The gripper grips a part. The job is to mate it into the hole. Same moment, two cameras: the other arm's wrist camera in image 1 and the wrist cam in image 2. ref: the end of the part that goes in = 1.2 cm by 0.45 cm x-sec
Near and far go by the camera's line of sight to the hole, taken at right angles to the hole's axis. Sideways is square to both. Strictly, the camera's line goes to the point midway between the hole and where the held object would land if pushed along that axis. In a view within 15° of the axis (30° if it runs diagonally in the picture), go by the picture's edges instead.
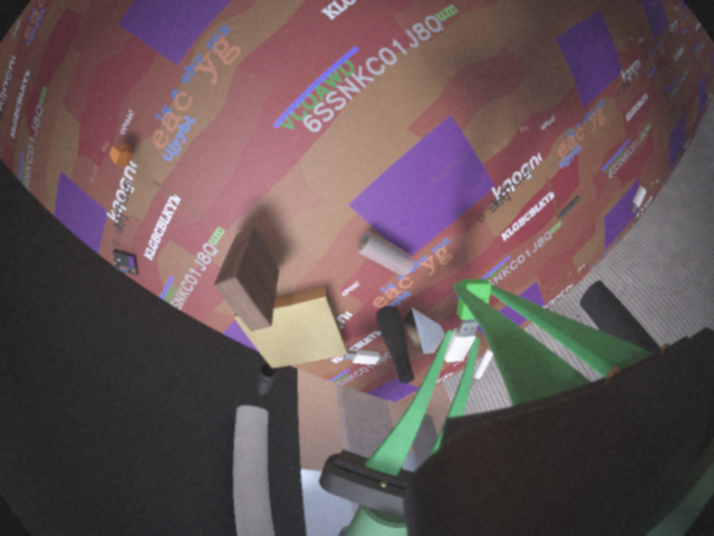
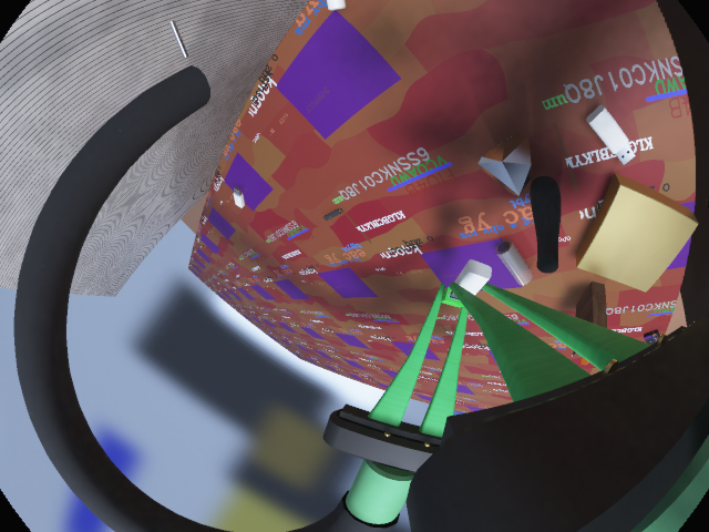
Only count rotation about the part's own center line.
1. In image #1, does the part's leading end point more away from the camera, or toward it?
Toward

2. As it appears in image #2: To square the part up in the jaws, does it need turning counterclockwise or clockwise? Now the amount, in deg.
24° counterclockwise

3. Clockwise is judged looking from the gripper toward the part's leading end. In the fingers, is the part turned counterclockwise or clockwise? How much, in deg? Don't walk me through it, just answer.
24° clockwise

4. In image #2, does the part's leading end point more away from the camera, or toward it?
Away
